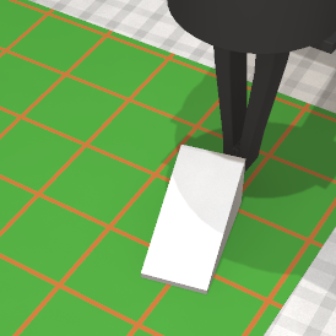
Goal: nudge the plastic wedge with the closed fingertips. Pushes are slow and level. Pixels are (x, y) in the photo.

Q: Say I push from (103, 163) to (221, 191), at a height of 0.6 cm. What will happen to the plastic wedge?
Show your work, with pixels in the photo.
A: In the photo, it goes mostly right.
The center of mass is at (198, 211). Projected to the push's height, it's at (198, 218).
The push's line passes above the center of mass.
Pushing right, above the center of mass, turns it clockwise.
Answer: It slides, and turns clockwise by about 40° (seen from above).
